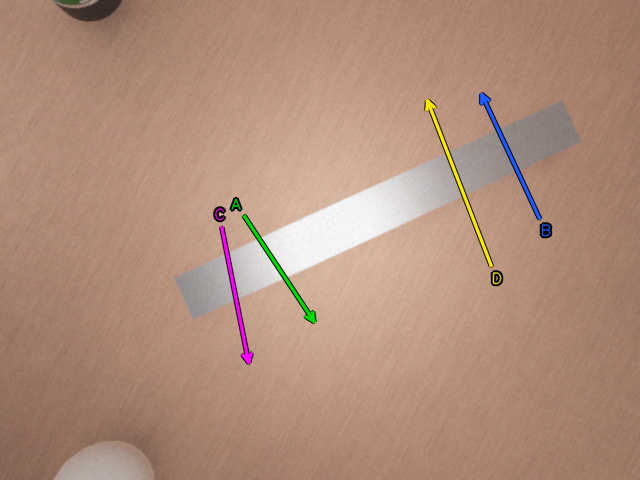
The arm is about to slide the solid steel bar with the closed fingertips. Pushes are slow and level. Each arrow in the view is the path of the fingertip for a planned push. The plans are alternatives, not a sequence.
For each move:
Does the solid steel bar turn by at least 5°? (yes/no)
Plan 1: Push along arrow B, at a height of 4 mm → yes
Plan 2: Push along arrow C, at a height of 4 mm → yes
